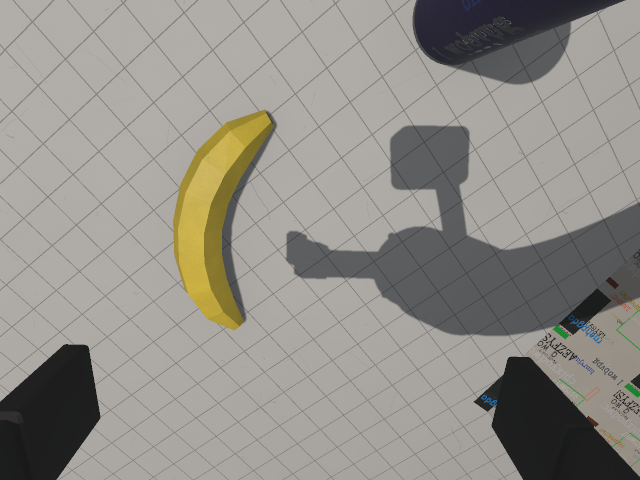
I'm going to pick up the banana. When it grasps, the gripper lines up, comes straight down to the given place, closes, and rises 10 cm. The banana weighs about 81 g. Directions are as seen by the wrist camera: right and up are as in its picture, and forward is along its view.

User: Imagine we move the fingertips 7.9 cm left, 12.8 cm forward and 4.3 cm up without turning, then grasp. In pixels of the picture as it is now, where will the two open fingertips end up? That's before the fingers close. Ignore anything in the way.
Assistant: [96, 228] and [269, 235]

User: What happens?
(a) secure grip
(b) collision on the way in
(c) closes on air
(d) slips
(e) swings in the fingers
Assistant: c

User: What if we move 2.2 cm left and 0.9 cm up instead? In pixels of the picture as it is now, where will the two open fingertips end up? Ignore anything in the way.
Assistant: [11, 347] and [417, 358]
